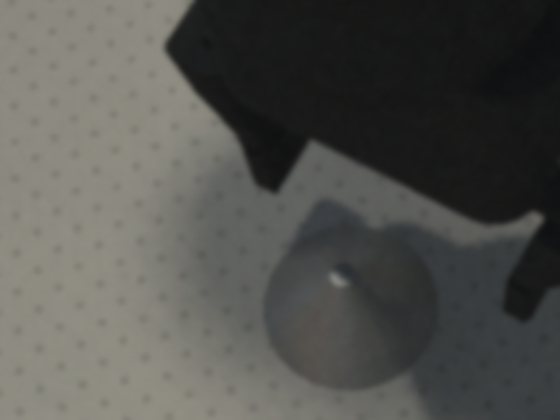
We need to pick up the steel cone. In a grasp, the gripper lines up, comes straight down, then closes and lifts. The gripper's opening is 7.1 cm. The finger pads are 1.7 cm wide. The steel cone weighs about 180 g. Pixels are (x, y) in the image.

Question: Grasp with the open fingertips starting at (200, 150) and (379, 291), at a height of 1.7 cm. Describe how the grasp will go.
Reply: A finger hits the steel cone on the way in.
